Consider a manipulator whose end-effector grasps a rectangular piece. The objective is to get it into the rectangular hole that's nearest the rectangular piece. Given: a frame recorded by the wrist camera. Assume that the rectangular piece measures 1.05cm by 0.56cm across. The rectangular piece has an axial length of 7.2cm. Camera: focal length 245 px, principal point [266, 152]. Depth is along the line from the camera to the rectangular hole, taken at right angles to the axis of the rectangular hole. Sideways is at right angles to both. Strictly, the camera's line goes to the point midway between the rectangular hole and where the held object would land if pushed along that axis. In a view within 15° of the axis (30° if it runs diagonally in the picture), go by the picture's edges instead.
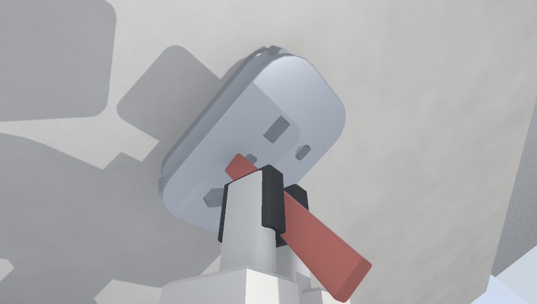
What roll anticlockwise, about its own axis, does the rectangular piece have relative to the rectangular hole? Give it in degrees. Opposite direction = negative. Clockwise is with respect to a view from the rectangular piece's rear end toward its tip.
-1

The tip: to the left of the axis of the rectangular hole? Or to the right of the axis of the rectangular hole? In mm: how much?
Left, 4.3 mm

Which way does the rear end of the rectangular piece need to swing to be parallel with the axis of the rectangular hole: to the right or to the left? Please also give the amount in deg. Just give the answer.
Left, 9 deg

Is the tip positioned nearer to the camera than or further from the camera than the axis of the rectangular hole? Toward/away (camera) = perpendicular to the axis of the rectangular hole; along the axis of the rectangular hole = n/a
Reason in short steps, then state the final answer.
Tip at [235, 164], rectangular hole at [246, 164]
Gap along the axis ≈ 3.1 mm
Pushed straight in, it lands at [233, 161]
Its miss has a component of 9.0 px nearer to the camera
Scale that way ≈ 1.72 px/mm
Offset = 9.0 / 1.72 = 5.2 mm
So: Nearer

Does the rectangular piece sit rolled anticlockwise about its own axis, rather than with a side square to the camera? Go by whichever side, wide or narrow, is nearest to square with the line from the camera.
Yes

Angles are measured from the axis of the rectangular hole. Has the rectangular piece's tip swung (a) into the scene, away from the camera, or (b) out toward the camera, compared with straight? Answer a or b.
a

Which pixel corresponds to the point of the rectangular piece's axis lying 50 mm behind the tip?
[296, 225]

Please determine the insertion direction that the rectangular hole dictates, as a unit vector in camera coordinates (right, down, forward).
[-0.37, -0.47, 0.80]

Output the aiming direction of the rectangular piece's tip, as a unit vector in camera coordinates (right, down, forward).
[-0.46, -0.31, 0.83]

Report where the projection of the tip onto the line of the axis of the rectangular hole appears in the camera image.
[247, 167]
